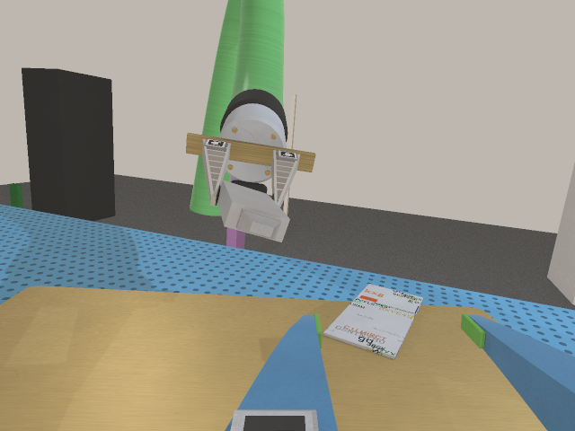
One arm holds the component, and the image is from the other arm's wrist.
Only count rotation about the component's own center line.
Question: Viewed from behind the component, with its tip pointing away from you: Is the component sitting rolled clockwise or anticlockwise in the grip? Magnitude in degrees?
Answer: Anticlockwise, 10.3°
